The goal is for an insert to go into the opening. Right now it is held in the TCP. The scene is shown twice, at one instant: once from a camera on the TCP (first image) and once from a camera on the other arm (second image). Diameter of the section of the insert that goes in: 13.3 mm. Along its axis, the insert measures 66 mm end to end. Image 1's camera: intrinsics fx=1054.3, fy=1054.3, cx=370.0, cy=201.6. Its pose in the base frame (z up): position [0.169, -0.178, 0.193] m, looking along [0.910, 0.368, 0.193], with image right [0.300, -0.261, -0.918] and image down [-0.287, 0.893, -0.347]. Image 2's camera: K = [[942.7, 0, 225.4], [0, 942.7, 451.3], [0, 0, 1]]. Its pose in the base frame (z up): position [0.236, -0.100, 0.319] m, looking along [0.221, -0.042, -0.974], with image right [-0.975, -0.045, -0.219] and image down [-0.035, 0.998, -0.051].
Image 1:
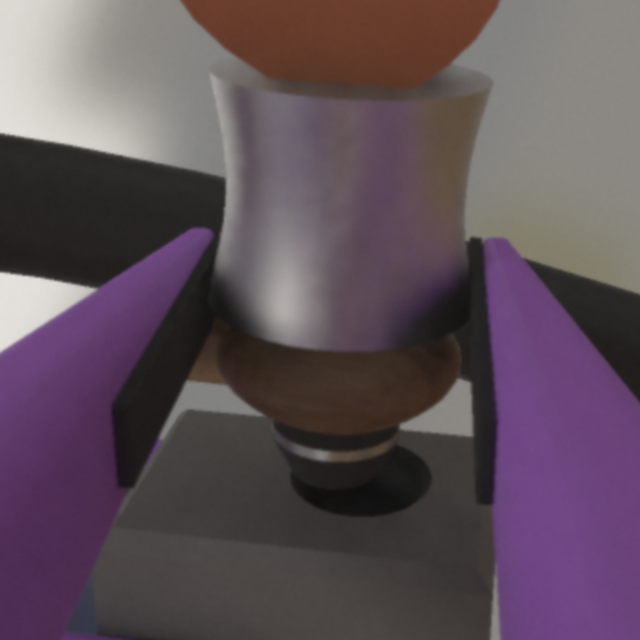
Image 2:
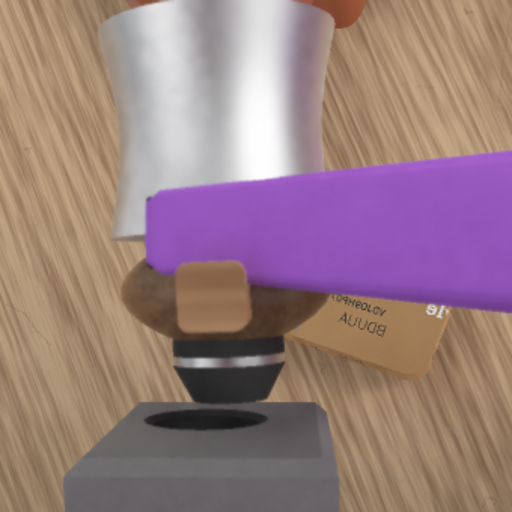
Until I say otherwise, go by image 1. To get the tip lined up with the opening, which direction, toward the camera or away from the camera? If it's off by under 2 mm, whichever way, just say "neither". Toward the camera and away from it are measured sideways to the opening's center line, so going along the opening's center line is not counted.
Away

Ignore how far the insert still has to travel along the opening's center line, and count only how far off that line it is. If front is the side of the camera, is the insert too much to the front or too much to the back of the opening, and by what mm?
Too much to the front, 3 mm.

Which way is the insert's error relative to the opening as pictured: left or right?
Left

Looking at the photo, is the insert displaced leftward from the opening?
Yes

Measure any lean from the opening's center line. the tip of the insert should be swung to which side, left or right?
right

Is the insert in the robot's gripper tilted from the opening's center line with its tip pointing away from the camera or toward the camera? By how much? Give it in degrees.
Toward, 1 deg
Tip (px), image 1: x=334, y=466
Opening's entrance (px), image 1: x=361, y=475
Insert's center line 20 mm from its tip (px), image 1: x=342, y=288
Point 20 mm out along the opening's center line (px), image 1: x=364, y=305
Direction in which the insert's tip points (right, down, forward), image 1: [-0.05, 0.96, 0.28]
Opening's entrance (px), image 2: x=206, y=418
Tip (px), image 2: x=230, y=399
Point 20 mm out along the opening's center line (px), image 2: x=203, y=253
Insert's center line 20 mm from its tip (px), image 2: x=223, y=228
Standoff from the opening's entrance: 3 mm
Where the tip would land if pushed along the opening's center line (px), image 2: x=230, y=422
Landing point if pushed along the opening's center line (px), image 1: x=333, y=489
